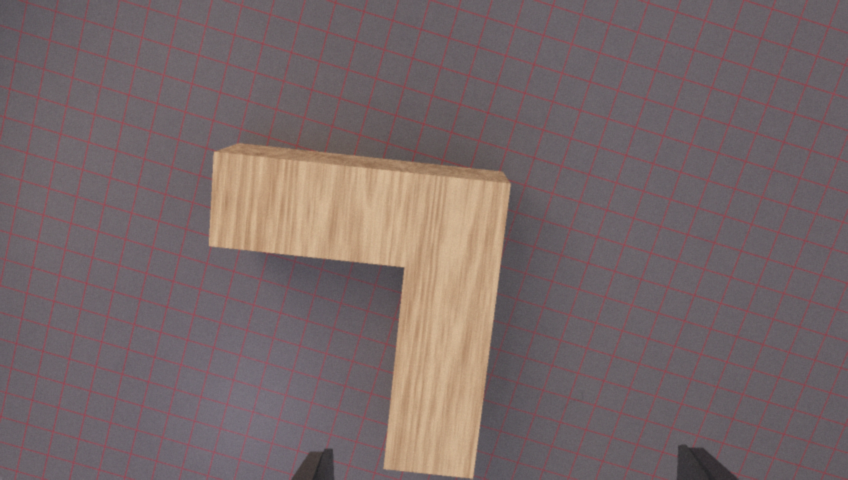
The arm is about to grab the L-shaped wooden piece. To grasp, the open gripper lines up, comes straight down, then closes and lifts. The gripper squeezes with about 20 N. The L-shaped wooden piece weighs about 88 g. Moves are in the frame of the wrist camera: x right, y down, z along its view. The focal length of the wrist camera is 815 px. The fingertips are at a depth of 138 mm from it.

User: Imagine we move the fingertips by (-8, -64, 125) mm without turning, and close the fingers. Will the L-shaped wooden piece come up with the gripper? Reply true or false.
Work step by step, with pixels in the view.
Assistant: Open fingertips: (352, 164) and (531, 160)
Their height above the table: 14 mm
Way in: a finger hits the L-shaped wooden piece at (341, 165).
Answer: false

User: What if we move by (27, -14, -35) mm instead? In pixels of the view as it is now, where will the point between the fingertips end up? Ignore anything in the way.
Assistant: (745, 433)

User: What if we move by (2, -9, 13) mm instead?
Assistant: (510, 397)
